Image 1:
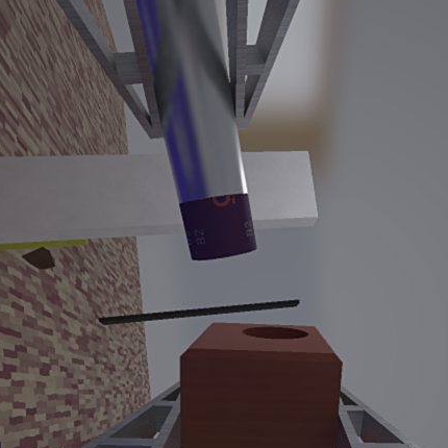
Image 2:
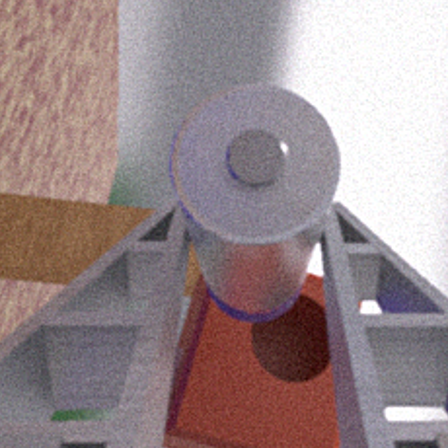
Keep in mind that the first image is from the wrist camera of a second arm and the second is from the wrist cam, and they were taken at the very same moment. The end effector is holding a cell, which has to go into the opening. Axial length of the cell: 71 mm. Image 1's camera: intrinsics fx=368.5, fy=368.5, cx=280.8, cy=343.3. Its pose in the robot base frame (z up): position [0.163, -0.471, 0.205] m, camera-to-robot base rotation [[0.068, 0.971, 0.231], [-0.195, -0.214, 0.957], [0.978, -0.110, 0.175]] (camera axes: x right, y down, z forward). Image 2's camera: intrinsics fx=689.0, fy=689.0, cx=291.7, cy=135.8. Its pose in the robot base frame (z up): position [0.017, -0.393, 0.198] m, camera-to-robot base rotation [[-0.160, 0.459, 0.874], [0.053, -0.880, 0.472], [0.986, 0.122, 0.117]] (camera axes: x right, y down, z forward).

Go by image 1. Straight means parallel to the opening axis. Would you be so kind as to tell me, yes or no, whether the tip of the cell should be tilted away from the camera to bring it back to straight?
No

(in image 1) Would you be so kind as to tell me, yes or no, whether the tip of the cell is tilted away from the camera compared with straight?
Yes

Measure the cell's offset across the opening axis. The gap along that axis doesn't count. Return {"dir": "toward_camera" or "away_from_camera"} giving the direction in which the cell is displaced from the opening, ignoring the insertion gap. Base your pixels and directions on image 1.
{"dir": "away_from_camera"}

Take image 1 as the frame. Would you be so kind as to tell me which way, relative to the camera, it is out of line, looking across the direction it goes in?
Away from the camera

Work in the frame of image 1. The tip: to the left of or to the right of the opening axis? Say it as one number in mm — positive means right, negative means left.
-17

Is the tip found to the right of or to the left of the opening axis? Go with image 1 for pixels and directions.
left

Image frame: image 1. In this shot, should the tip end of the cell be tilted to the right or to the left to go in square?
It should be tilted to the left.

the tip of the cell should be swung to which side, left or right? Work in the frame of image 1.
left
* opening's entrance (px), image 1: (275, 332)
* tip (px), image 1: (224, 254)
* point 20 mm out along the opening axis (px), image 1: (277, 269)
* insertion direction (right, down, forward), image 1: [-0.04, 0.98, 0.21]
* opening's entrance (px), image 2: (294, 336)
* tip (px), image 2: (254, 273)
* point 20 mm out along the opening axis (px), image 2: (319, 318)
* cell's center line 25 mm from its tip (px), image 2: (255, 246)
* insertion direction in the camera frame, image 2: [-0.27, 0.44, 0.85]
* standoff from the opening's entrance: 24 mm
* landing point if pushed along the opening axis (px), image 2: (232, 299)
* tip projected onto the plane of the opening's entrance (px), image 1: (223, 328)

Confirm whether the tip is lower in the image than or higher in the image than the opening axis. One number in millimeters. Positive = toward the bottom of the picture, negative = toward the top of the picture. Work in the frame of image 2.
-8

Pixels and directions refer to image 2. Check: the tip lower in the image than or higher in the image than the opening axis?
higher

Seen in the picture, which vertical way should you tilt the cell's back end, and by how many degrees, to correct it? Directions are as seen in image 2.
Up, 5°

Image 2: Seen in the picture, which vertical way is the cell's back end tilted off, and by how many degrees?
Down, 5°
